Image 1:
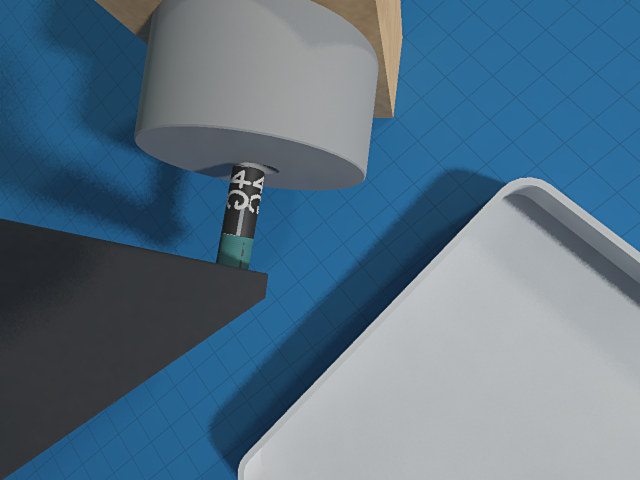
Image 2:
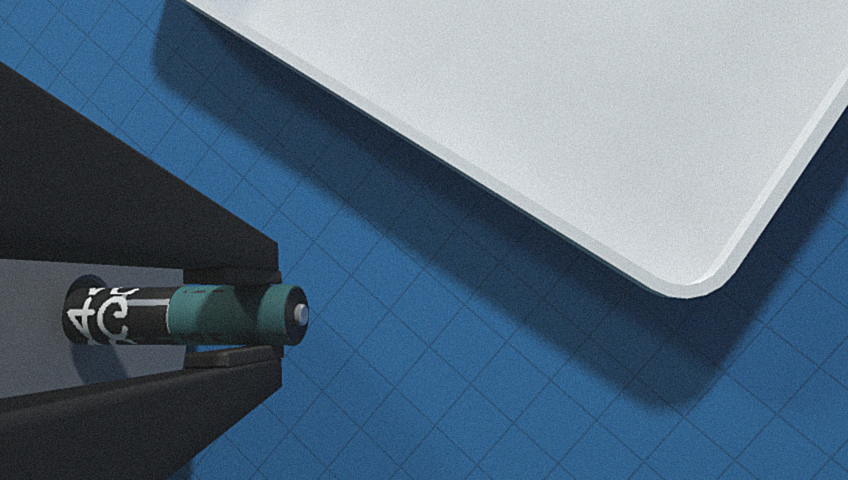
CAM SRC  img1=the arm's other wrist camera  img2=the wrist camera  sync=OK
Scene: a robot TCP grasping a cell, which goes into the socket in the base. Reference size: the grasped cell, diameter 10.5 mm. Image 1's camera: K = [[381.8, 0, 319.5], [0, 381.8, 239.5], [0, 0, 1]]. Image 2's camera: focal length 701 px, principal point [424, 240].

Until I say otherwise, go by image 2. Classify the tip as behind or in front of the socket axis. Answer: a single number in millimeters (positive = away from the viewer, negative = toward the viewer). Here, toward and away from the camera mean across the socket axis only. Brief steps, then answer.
Image 2: tip at [80, 316], socket at [90, 310]
Image 1: tip at [249, 169], socket at [258, 168]
Let g be the gap along the axis, d the offset away from image 2's camera, and s the offset downward in image 2
s ≈ 1.1 mm
In image 2 it looks -1.6 mm out along the axis: 0.77 g + 0.63 d = -1.6
In image 1 it looks 0.8 mm out along the axis: 0.98 g + 0.19 d + 0.09 s = 0.8
Solving: g = 1.6 mm, d = -4.5 mm
Answer: -4.5
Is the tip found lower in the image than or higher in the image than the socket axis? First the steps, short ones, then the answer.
Tip at [80, 316], socket at [90, 310]
Gap along the axis ≈ 1.6 mm
Pushed straight in, it lands at [73, 316]
Its miss has a component of 6.0 px toward the bottom of the picture
Scale that way ≈ 5.26 px/mm
Offset = 6.0 / 5.26 = 1.1 mm
Answer: lower
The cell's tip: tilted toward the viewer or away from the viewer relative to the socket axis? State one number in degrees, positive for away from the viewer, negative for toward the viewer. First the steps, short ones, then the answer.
If it were straight, the cell would be seen about 50° from end-on
It's seen about 50° from end-on
Its rear end leans 50 - 50 = 0°
Answer: 0
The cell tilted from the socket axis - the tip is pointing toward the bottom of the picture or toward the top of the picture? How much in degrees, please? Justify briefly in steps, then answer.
Tip at [80, 316]
30 mm back along its center line: [224, 315]
If it were straight, that would be at [225, 308]
The difference has a component of 6.5 px toward the bottom of the picture
At about 5.68 px/mm, that's 6.5 / 5.68 = 1.1 mm
Its rear end leans asin(1.1 / 30) = 2° that way, so its tip points toward the top of the picture
Answer: up, 2°
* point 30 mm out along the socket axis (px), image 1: [246, 257]
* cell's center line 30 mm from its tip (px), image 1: [233, 260]
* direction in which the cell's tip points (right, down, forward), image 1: [0.16, -0.99, 0.05]
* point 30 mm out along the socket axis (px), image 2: [229, 302]
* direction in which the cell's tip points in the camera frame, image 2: [-0.97, 0.03, 0.25]
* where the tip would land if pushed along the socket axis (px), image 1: [249, 164]
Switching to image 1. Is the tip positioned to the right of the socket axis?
no
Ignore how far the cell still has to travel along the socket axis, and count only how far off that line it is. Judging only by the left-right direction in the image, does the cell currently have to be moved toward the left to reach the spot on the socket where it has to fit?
No
